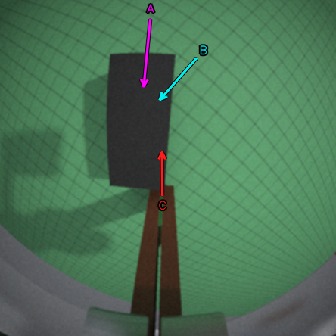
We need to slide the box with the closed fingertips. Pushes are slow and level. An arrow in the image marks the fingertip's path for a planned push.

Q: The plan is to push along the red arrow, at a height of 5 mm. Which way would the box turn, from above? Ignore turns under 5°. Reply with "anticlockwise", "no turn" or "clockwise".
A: anticlockwise
